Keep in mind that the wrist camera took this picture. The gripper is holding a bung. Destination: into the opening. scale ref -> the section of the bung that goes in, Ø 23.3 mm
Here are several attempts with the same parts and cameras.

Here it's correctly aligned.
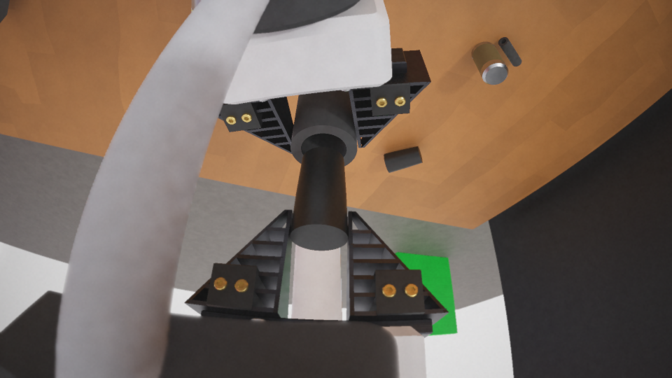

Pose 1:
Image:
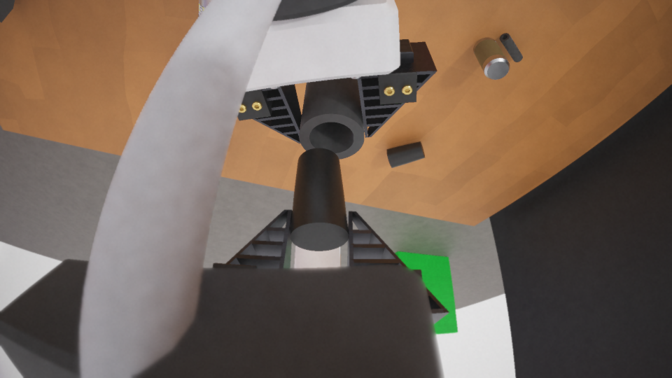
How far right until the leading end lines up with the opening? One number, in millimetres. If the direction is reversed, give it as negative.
+6
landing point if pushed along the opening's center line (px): (320, 141)
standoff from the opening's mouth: 15 mm

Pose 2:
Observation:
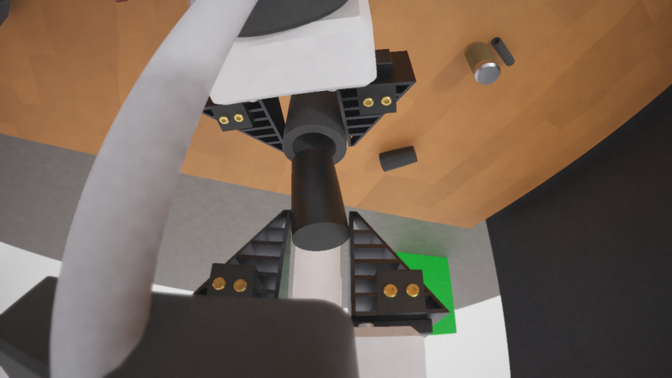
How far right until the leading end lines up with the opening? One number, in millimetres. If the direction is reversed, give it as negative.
0
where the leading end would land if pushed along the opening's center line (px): (313, 145)
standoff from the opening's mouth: 12 mm

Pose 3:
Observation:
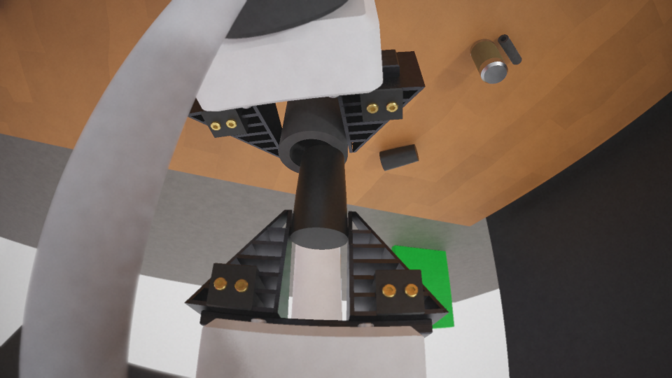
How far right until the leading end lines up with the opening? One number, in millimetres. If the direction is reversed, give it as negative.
-5
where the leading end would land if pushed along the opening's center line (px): (323, 156)
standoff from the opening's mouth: 1 mm

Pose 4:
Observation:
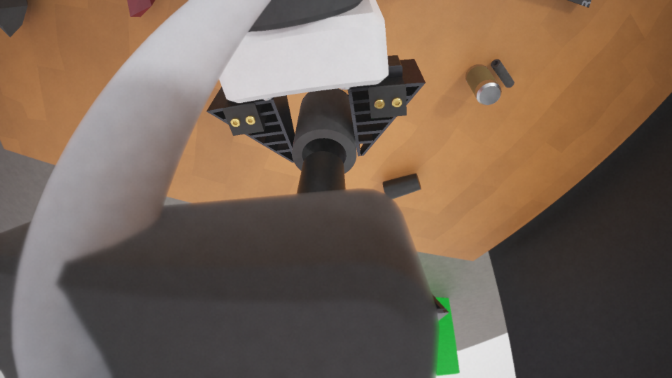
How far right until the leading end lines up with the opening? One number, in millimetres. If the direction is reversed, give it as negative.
0
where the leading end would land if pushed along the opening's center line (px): (324, 155)
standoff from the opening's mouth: 9 mm

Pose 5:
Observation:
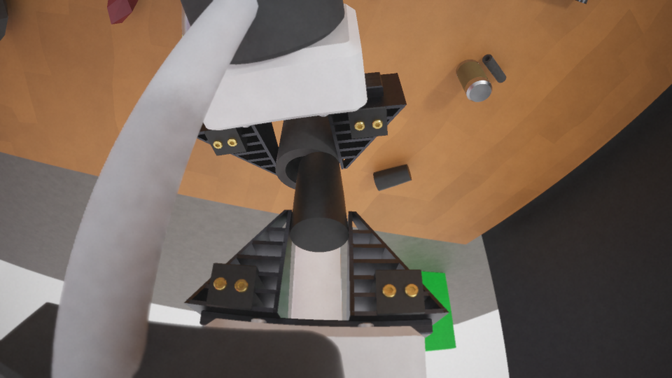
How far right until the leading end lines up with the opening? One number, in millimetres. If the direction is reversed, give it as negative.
-6
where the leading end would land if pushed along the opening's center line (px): (319, 162)
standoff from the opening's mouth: 4 mm

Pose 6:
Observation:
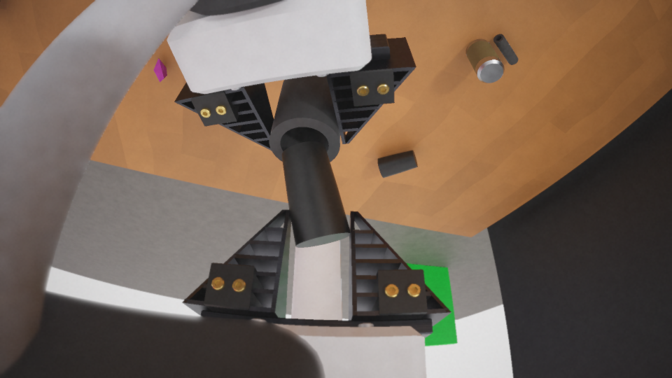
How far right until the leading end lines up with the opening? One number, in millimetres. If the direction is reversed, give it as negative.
0
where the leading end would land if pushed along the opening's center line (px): (304, 145)
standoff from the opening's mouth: 5 mm

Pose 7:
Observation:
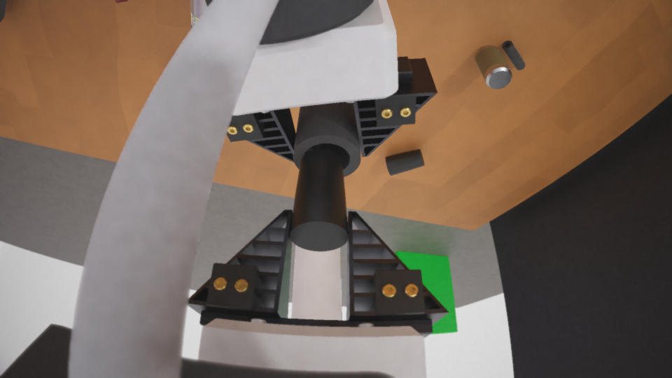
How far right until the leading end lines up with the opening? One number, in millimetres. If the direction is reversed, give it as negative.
+3
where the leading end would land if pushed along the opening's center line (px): (321, 160)
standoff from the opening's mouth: 2 mm
